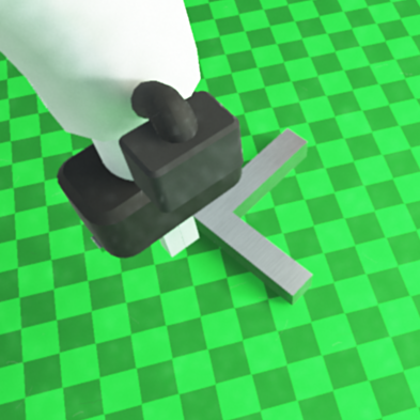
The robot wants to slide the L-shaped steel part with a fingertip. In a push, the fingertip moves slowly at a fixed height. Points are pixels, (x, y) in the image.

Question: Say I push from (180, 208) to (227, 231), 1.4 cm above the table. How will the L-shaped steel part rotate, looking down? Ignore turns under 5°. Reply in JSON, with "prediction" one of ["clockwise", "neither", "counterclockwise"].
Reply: {"prediction": "counterclockwise"}
